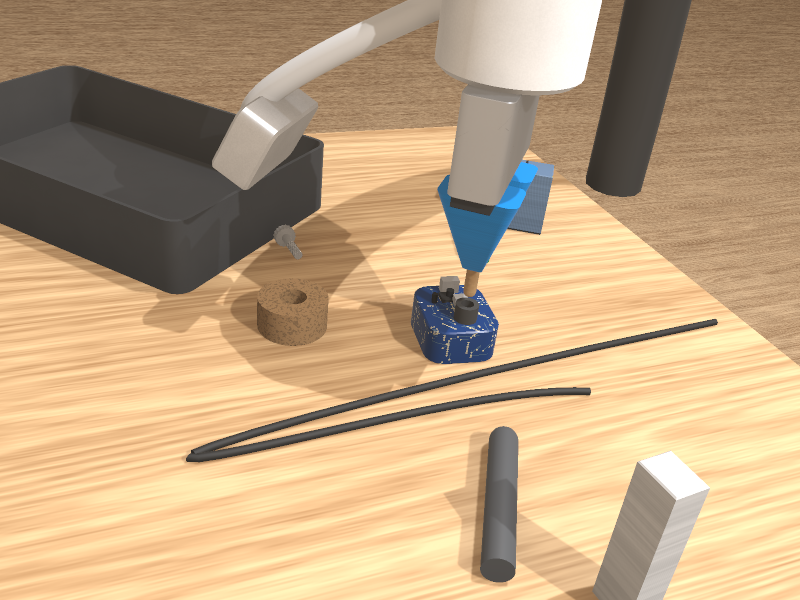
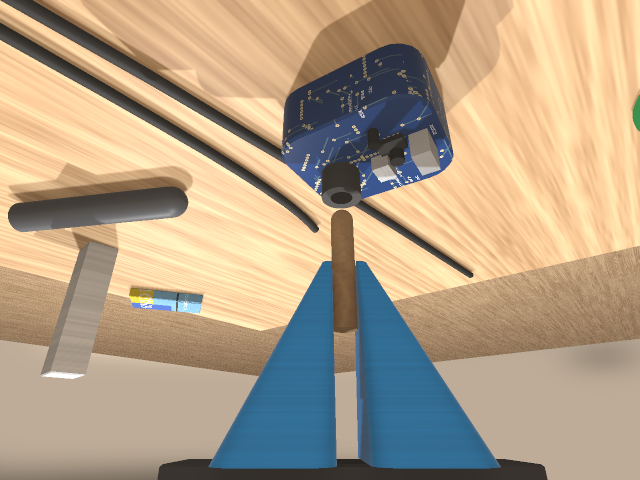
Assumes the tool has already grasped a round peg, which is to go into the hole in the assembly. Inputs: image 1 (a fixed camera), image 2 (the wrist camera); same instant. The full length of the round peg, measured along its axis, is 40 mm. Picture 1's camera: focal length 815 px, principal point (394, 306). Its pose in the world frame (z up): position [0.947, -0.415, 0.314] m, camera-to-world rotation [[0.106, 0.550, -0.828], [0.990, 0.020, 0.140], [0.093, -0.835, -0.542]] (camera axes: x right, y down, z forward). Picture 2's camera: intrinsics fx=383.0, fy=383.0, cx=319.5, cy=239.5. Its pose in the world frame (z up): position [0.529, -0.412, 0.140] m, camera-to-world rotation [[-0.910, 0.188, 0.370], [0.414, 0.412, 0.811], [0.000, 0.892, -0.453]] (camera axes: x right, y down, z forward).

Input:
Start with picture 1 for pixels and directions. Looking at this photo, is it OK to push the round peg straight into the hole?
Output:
Yes. It's lined up and straight, so slide it straight in.
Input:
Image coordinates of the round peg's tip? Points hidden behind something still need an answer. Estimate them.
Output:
(468, 296)
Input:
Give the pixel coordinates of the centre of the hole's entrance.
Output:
(467, 303)
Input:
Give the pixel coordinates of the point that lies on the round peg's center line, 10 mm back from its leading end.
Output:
(471, 281)
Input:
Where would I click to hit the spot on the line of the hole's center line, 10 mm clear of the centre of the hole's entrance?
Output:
(470, 288)
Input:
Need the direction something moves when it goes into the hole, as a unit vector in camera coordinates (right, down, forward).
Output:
[-0.09, 0.83, 0.54]
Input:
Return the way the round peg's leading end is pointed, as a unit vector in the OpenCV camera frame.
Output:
[-0.10, 0.83, 0.54]
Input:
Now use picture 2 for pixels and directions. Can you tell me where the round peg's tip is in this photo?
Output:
(341, 211)
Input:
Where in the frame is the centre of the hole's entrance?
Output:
(341, 198)
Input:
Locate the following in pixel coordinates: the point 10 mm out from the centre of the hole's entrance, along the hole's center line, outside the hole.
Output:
(342, 223)
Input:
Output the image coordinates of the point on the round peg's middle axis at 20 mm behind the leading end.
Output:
(343, 266)
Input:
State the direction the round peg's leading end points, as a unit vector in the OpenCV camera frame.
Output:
[0.00, -0.89, 0.45]
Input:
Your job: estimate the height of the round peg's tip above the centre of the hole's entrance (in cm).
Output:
0.5
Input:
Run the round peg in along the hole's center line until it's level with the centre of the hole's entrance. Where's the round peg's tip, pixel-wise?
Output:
(341, 198)
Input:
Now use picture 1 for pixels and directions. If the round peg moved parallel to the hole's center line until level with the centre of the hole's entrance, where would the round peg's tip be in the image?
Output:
(467, 303)
